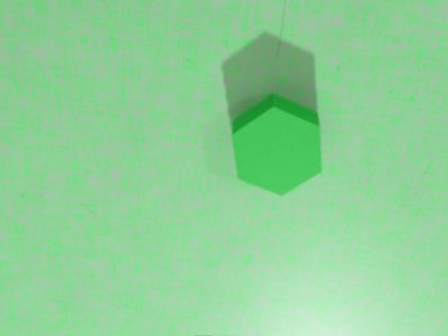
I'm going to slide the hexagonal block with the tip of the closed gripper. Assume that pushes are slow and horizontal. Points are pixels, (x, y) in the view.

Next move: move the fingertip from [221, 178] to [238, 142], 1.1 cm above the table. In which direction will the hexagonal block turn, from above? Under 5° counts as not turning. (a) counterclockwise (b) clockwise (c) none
b
